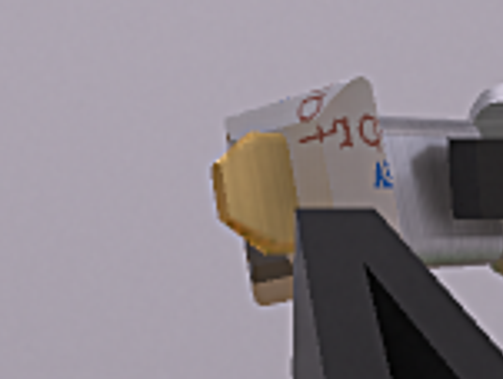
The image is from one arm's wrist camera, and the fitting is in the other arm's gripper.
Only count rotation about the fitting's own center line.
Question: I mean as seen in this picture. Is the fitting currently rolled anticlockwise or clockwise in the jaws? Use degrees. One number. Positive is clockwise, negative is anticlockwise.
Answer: -10.6

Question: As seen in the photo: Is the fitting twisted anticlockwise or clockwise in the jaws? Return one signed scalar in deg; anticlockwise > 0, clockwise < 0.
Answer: 10.6

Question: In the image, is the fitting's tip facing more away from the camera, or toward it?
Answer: Toward

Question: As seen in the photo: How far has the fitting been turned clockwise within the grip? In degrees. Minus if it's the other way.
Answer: -10.6
